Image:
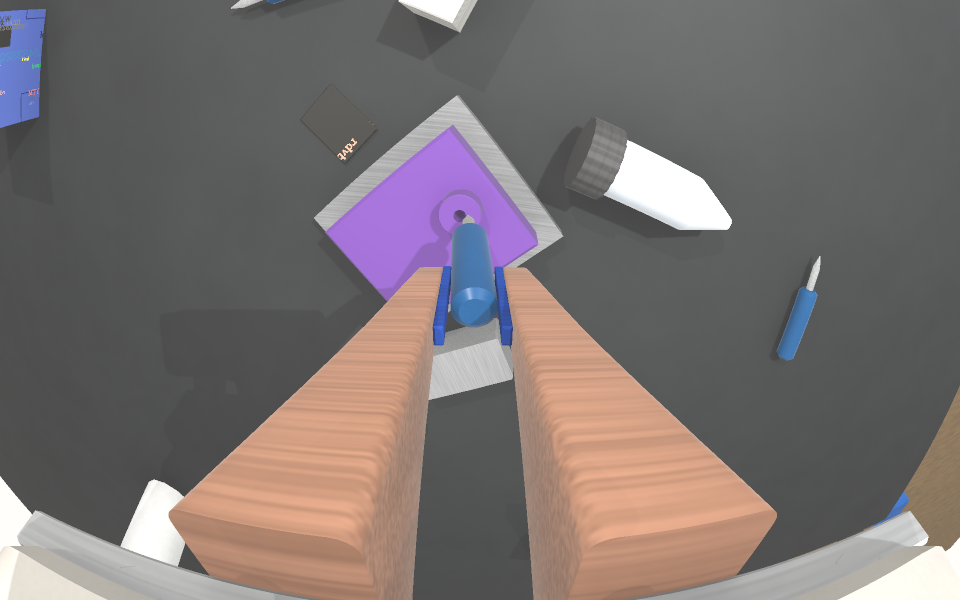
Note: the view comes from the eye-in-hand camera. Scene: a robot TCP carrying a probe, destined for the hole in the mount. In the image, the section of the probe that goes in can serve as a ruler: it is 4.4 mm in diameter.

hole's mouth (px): (459, 216)
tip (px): (468, 215)
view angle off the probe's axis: 20.9 degrees
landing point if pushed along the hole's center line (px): (468, 214)
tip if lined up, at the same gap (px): (459, 216)
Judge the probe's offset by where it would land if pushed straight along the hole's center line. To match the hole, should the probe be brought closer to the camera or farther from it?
Farther
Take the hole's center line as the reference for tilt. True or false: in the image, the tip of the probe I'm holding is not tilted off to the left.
False
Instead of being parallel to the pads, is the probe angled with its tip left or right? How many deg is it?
2.0 degrees left
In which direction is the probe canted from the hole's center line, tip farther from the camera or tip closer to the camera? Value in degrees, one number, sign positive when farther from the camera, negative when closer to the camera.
-2.1
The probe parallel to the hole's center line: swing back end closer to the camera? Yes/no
yes
